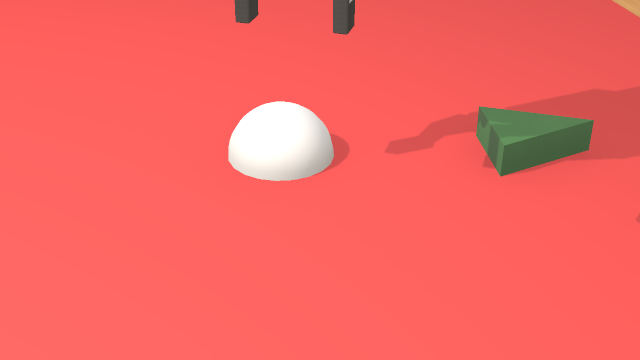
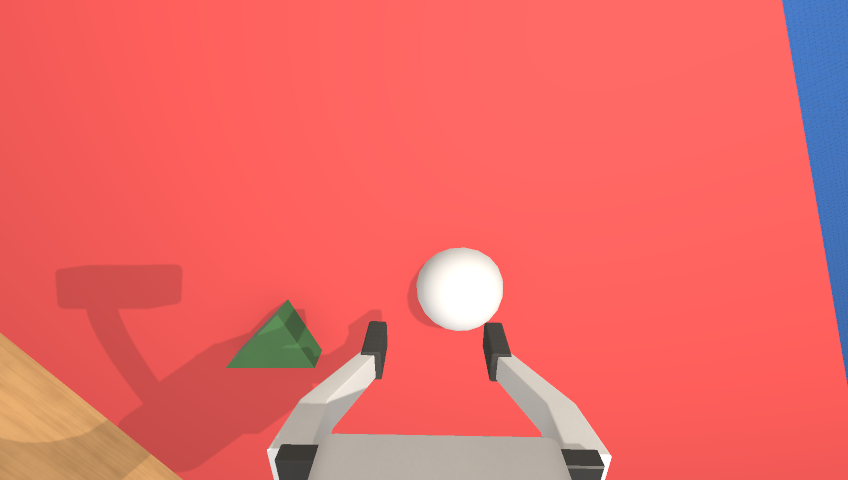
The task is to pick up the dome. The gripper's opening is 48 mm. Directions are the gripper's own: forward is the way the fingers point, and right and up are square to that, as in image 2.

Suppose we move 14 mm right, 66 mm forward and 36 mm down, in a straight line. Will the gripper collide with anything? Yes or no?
No

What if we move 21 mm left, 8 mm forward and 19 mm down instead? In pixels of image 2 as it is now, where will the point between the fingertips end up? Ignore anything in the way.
(396, 353)

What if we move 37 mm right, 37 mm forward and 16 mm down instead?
(494, 317)

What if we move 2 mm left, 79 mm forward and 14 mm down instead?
(430, 281)

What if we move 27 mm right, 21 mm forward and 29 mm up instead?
(487, 263)

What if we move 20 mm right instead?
(474, 334)

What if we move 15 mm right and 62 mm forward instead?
(456, 275)

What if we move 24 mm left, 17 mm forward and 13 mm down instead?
(392, 333)

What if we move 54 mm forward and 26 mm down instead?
(433, 314)
